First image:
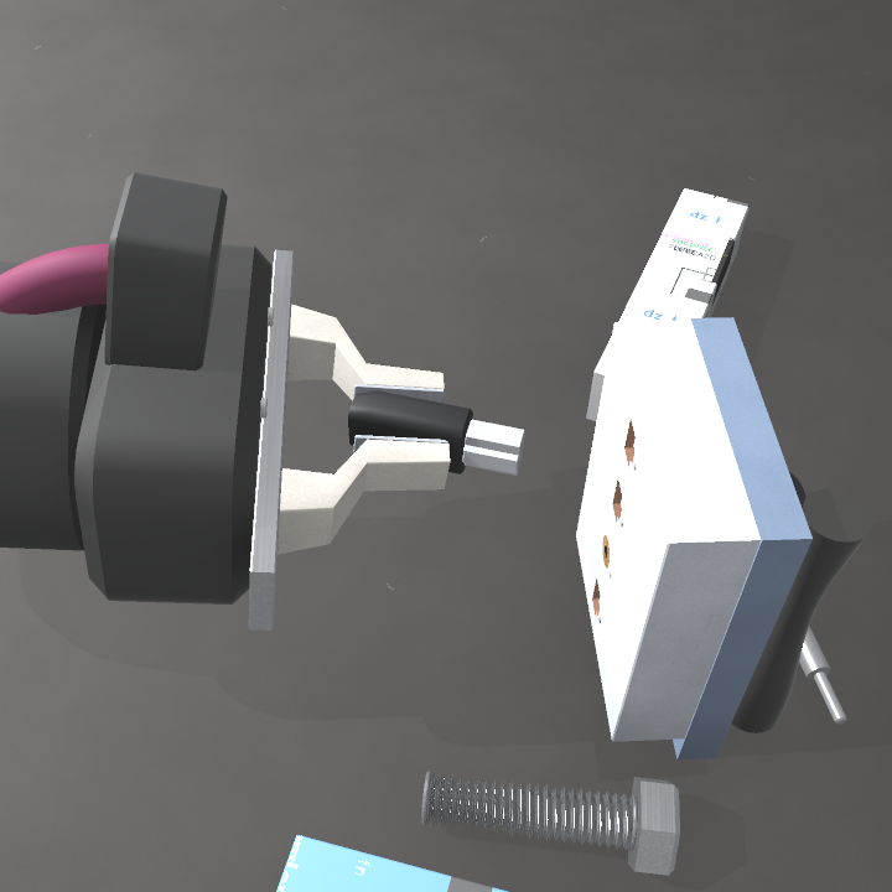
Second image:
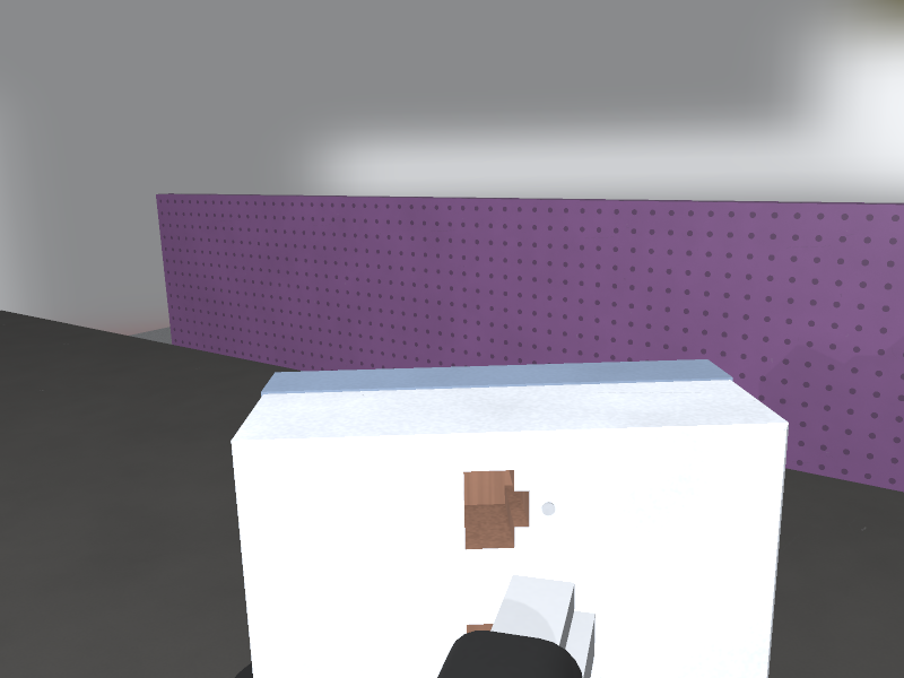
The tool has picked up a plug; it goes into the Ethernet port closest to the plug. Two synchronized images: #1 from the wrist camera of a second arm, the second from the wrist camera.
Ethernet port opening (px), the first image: [629, 442]
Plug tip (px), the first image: [521, 453]
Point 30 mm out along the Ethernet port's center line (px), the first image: [521, 445]
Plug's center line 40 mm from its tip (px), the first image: [380, 424]
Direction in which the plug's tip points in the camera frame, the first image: [0.97, 0.20, -0.16]
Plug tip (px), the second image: [543, 625]
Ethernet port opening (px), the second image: [489, 510]
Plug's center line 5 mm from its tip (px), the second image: [535, 653]
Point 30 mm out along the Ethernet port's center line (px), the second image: [510, 632]
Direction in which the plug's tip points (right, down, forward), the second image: [0.28, -0.23, 0.93]
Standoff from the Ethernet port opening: 31 mm
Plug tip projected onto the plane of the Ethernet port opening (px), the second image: [513, 503]
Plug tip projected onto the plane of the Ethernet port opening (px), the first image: [632, 449]
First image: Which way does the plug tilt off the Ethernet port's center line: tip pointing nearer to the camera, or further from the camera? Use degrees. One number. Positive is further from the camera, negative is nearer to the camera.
-12
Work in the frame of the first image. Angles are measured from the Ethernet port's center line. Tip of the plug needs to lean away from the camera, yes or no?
Yes
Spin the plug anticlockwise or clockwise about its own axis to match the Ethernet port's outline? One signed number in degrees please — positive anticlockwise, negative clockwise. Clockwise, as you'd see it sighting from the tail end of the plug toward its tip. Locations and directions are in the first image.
0
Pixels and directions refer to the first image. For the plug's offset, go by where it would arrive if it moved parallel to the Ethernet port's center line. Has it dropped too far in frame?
Yes
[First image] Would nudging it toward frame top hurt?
No
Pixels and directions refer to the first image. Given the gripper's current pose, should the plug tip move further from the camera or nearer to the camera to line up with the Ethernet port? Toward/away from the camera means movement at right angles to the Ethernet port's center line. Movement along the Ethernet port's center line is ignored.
Further
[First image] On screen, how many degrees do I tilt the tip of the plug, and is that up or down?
13°, up
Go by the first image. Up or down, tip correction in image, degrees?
Up 13°
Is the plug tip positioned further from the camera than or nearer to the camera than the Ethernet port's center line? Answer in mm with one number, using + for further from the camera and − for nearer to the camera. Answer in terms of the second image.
0
